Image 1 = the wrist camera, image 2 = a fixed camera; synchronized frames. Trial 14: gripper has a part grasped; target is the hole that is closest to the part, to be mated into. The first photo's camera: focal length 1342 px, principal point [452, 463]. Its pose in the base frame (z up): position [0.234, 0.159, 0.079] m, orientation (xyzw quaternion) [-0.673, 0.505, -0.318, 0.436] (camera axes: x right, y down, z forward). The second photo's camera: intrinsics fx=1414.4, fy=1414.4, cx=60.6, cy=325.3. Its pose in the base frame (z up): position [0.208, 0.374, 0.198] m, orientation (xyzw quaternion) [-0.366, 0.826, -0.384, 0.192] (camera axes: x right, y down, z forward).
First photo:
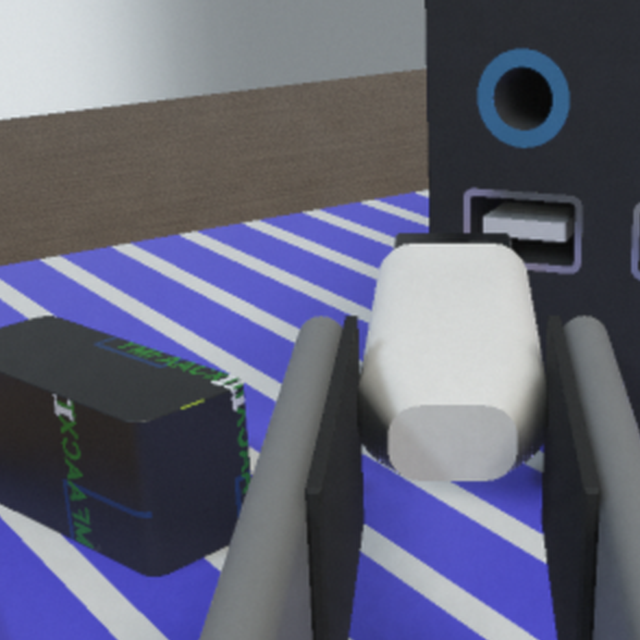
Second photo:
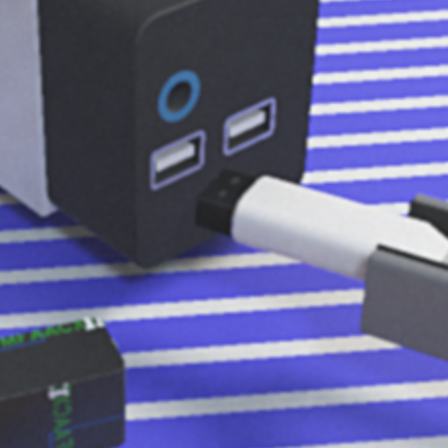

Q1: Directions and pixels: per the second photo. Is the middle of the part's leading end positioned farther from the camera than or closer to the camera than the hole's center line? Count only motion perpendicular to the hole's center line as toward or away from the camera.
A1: closer
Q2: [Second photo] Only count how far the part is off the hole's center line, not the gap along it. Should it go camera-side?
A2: No.
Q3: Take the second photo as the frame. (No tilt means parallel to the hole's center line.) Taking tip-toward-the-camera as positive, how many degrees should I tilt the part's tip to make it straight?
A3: -15 degrees
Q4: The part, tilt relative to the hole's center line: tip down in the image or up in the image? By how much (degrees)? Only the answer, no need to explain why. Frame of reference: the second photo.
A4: 14° down
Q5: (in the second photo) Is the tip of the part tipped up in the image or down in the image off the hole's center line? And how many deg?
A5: 14° down
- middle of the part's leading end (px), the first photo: [452, 265]
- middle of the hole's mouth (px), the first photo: [521, 231]
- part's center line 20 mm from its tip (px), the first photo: [452, 323]
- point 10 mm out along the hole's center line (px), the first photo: [493, 253]
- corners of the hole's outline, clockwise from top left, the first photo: [469, 195], [575, 203], [574, 267], [470, 257]
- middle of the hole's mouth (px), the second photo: [177, 159]
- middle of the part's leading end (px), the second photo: [209, 196]
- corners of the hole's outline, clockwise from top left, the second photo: [154, 155], [201, 133], [200, 164], [154, 186]
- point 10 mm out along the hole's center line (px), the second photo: [210, 180]
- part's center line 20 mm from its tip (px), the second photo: [301, 224]
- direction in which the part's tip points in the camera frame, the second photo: [-0.85, -0.31, 0.43]
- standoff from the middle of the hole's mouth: 13.7 mm
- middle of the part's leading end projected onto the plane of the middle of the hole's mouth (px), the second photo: [165, 168]
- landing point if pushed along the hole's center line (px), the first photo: [493, 233]
